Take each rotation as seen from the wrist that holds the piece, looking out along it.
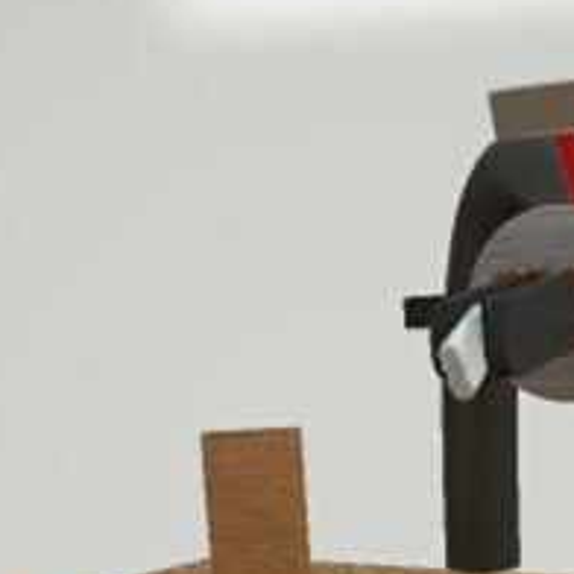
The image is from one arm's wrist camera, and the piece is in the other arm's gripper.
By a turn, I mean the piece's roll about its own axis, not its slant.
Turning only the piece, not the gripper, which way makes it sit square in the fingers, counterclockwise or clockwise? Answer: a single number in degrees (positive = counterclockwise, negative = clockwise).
+13
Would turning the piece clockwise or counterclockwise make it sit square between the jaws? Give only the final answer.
Counterclockwise
